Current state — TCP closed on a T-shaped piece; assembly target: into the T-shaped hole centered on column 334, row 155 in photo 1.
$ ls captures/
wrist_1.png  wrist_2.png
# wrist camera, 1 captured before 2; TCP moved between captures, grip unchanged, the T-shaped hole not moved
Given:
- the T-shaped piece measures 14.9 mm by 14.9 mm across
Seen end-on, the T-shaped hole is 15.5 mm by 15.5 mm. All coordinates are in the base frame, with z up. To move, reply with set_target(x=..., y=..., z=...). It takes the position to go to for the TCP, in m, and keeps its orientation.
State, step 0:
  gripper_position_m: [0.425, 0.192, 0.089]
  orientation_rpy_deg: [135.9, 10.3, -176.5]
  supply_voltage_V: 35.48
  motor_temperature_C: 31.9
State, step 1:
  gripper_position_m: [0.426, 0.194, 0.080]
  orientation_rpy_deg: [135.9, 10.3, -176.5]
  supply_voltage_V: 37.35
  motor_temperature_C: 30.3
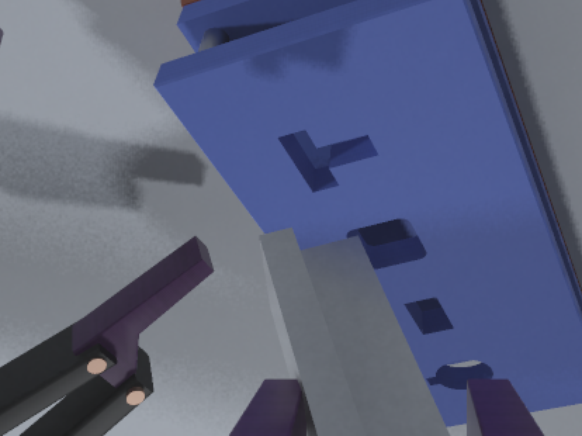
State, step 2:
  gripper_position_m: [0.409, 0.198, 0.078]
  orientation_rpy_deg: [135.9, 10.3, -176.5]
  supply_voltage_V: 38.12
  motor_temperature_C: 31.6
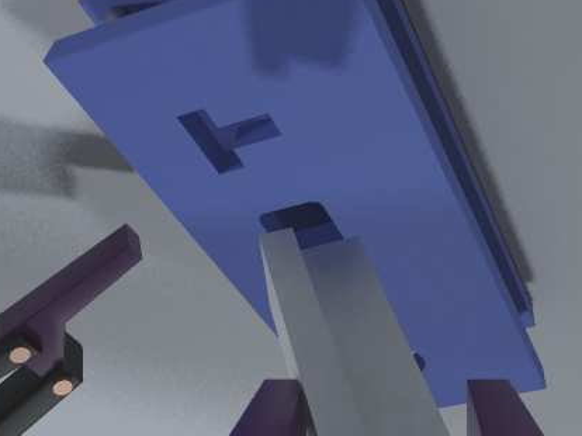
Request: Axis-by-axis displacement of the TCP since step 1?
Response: [-0.017, 0.004, -0.002]
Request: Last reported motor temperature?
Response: 31.6 C
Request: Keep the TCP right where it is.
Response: set_target(x=0.409, y=0.198, z=0.078)
